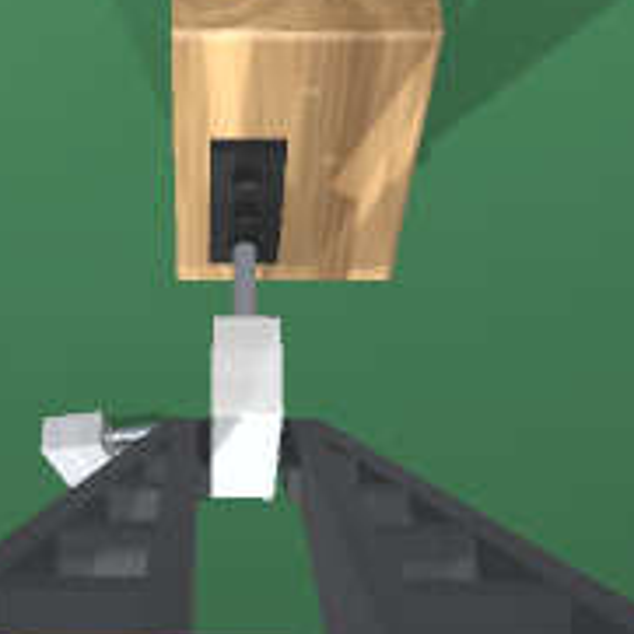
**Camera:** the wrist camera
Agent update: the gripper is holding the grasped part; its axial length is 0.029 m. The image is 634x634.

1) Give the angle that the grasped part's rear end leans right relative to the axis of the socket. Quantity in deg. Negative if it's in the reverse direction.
0
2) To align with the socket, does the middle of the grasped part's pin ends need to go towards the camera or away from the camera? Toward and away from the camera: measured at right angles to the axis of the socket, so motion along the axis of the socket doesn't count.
towards
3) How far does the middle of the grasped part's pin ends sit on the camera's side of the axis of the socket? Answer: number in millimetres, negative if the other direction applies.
-5
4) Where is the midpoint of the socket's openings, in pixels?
(245, 212)
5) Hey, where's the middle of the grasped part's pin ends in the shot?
(243, 281)
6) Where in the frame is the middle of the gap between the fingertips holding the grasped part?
(243, 433)
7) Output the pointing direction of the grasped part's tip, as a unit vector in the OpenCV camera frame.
[0.02, -0.85, 0.53]
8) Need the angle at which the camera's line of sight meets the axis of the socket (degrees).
52
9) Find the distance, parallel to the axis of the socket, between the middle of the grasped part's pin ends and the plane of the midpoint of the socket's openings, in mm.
9 mm
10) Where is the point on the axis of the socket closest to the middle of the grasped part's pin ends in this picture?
(246, 262)
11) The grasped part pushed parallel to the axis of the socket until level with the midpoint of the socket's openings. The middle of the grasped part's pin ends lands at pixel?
(242, 231)
